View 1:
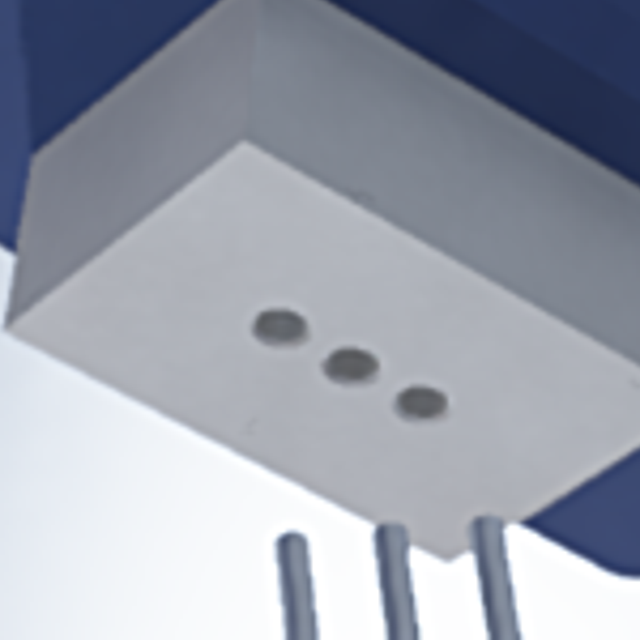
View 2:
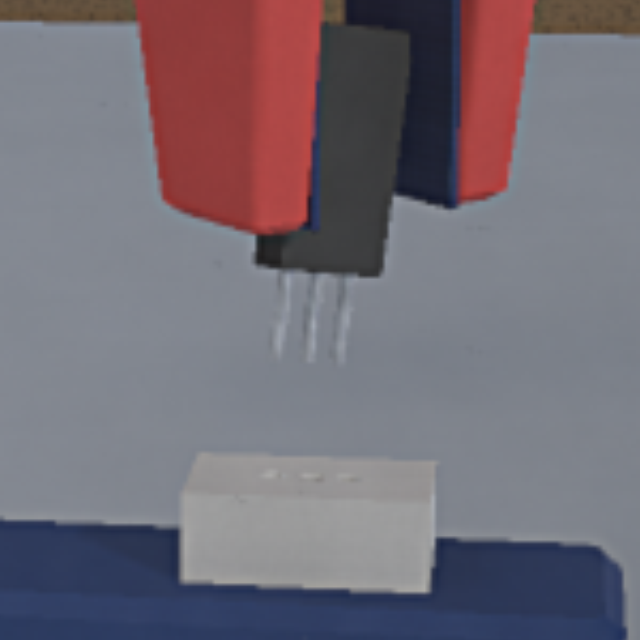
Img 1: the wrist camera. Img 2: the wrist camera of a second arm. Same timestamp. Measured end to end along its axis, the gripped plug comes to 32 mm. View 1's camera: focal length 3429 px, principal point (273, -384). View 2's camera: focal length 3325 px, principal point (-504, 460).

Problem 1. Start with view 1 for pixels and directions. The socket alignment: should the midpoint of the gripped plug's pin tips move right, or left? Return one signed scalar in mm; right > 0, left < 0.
-1.8
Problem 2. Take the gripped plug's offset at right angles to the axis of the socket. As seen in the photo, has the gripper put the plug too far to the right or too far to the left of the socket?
It has put it too far to the right.
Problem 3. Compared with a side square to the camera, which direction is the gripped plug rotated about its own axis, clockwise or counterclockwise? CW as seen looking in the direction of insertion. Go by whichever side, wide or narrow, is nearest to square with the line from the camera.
Clockwise
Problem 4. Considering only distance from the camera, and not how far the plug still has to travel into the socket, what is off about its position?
It is too close to the camera
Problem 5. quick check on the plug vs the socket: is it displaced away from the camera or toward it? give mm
toward the camera, 4.1 mm
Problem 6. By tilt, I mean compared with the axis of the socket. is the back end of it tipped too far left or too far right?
right
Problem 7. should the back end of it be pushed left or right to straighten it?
left
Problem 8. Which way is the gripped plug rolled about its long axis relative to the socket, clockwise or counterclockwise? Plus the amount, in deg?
37.9° counterclockwise
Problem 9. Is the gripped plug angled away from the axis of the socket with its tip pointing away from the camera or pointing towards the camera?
Away
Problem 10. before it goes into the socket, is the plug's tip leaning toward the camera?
no
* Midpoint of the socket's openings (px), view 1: (352, 367)
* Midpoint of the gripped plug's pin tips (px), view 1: (388, 534)
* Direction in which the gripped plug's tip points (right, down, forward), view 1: [-0.09, -0.60, 0.79]
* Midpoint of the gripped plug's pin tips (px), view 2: (305, 362)
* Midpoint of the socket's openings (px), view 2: (310, 476)
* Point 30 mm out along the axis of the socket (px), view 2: (317, 164)
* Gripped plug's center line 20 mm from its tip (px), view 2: (332, 153)
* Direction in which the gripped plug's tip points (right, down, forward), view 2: [-0.10, 0.99, 0.12]
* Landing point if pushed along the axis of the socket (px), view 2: (303, 465)
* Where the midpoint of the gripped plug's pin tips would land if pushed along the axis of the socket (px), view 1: (404, 305)
